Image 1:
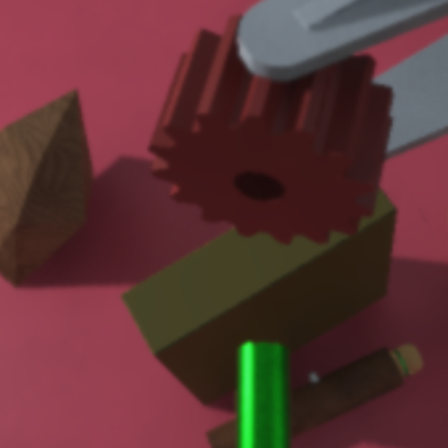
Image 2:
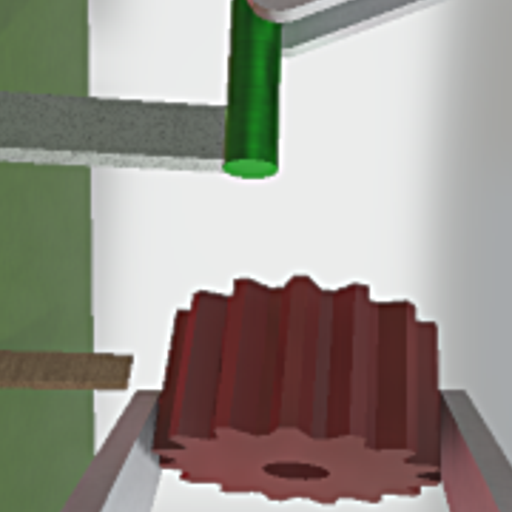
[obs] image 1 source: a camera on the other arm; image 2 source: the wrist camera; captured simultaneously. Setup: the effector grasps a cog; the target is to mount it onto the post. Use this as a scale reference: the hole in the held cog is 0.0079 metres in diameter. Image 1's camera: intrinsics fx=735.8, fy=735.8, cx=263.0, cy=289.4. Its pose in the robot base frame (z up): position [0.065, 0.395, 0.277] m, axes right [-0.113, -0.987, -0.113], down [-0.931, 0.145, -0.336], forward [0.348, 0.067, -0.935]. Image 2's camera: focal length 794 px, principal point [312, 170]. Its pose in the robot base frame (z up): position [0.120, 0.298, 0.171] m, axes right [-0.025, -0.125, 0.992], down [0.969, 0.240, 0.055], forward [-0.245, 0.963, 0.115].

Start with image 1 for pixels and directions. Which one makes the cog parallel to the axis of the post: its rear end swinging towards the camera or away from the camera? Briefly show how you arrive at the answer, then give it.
Leading end at [259, 187]
10 mm back along its center line: [275, 131]
If it were straight, that would be at [259, 127]
The difference has a component of 2.2 px away from the camera
At about 3.62 px/mm, that's 2.2 / 3.62 = 0.6 mm
Its rear end leans asin(0.6 / 10) = 3° that way, so its leading end points towards the camera
=> Towards
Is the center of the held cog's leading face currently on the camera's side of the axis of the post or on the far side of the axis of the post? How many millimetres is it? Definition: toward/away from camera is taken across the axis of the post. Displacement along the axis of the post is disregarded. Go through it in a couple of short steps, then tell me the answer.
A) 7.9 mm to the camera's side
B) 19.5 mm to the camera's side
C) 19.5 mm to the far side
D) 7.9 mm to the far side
Image 1: leading end at [259, 187], post at [263, 350]
Image 2: leading end at [306, 334], post at [250, 169]
Let g be the gap along the axis, d the offset away from image 1's camera, and s the offset to the right in image 1
s ≈ -0.6 mm
In image 1 it looks 23.5 mm out along the axis: 0.97 g - 0.26 d = 23.5
In image 2 it looks 7.9 mm across the axis (right is positive): -1.0 d - 0.08 s = 7.9
Solving: g = 22.1 mm, d = -7.9 mm
=> A
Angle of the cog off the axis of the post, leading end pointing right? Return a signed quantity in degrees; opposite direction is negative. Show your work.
Leading end at [259, 187]
10 mm back along its center line: [275, 131]
If it were straight, that would be at [259, 127]
The difference has a component of 15.7 px right
At about 6.68 px/mm, that's 15.7 / 6.68 = 2.4 mm
Its rear end leans asin(2.4 / 10) = 14° that way, so its leading end points left
=> -14
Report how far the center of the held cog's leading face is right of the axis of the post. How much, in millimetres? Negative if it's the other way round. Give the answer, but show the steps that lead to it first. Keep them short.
Leading end at [259, 187], post at [263, 350]
Gap along the axis ≈ 22.2 mm
Pushed straight on, it lands at [259, 335]
Its miss has a component of 4.0 px left
Scale that way ≈ 7.16 px/mm
Offset = 4.0 / 7.16 = 0.6 mm
=> -0.6
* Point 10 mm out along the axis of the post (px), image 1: [263, 285]
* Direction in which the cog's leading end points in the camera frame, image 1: [-0.23, 0.89, -0.38]
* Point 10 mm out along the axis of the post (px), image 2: [247, 240]
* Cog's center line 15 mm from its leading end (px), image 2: [297, 455]
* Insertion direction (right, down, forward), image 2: [0.01, -0.94, 0.35]
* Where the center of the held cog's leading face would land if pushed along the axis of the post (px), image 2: [308, 171]
